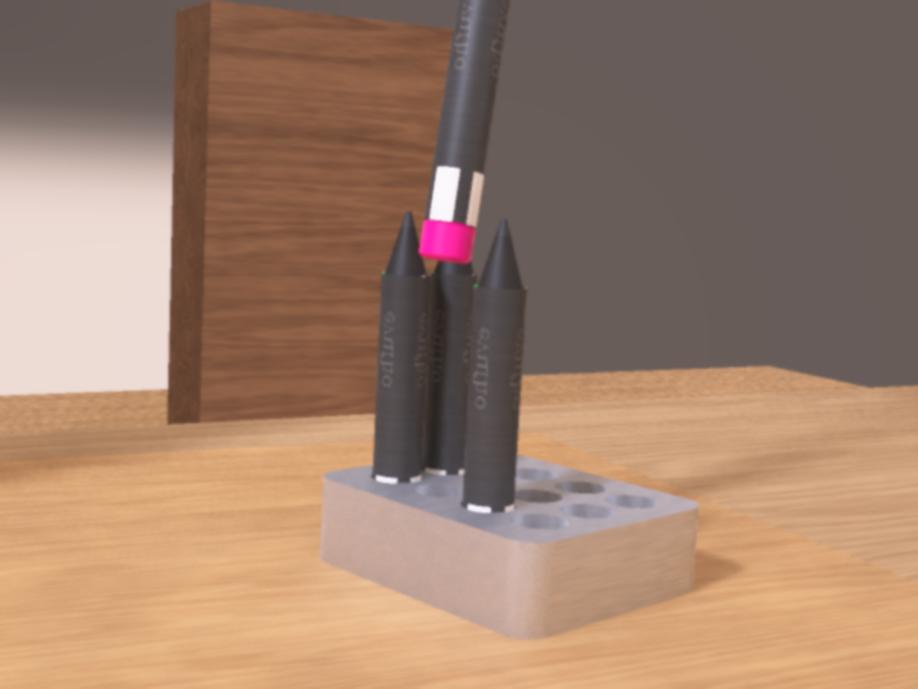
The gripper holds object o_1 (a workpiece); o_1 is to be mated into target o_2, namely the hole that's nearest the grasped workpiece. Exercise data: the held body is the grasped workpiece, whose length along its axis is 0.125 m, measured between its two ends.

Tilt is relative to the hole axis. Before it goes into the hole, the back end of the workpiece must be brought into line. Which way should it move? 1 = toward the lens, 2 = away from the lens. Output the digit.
1
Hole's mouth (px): (440, 490)
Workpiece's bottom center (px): (444, 259)
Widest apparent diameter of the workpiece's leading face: 46 px
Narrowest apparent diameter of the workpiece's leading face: 2 px
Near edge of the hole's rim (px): (440, 497)
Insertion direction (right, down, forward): [-0.05, 0.99, 0.13]
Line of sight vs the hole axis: 76°
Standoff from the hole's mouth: 81.2 mm
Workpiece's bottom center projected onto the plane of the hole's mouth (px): (432, 493)
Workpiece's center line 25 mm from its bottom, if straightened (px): (448, 185)
